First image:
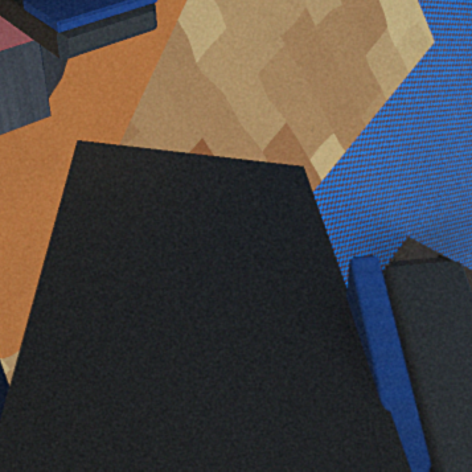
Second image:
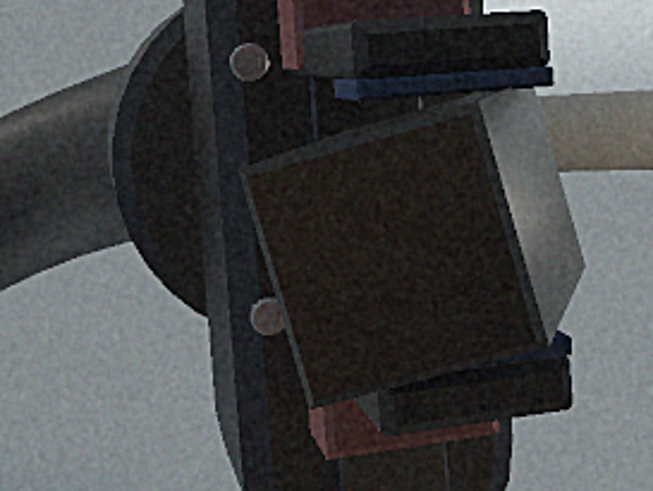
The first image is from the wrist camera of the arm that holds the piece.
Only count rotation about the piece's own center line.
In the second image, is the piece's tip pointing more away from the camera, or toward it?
toward
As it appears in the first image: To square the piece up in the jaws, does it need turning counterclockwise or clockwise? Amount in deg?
counterclockwise, 12°
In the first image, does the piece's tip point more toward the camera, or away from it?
away
